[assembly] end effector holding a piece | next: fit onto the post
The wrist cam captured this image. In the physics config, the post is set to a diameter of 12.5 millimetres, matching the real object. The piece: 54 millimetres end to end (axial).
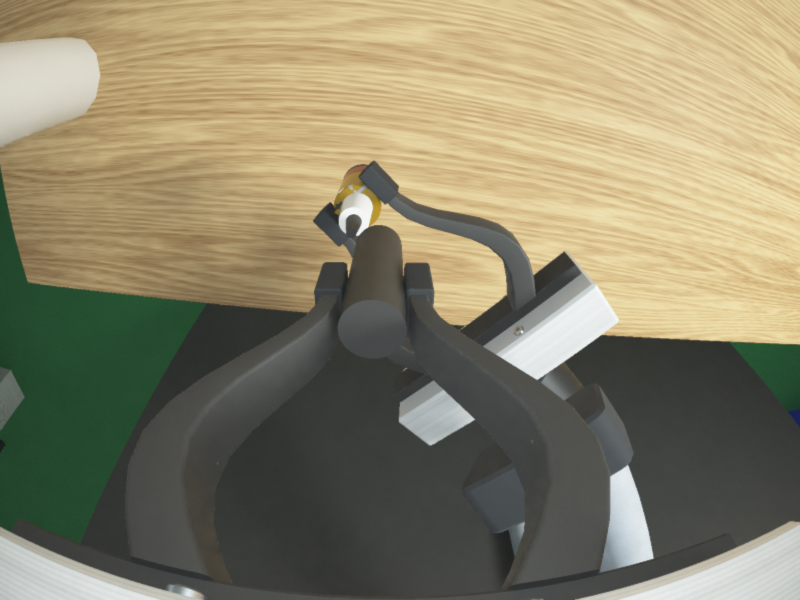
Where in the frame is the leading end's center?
(378, 246)
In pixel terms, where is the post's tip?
(351, 233)
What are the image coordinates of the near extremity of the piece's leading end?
(382, 224)
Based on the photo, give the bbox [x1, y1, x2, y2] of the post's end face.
[345, 228, 356, 237]
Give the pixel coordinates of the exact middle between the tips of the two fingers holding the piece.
(376, 284)
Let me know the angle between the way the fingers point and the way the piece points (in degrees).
3
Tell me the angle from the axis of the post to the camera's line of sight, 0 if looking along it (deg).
23
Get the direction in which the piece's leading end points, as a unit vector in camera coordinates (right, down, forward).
[-0.02, -0.46, 0.89]
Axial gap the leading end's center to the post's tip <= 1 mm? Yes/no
yes
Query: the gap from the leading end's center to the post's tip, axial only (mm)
0.6
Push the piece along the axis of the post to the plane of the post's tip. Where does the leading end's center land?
(378, 245)
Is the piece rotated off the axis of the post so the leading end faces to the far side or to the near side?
far side
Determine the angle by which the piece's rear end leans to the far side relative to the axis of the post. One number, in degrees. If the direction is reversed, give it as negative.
-3
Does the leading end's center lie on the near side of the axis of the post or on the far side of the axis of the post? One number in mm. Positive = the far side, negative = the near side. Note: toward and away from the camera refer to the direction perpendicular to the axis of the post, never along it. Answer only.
3.2
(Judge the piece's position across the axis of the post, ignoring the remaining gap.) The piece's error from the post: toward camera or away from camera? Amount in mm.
Away from camera, 3.2 mm.
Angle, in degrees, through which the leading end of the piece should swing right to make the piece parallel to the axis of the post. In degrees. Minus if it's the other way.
-1
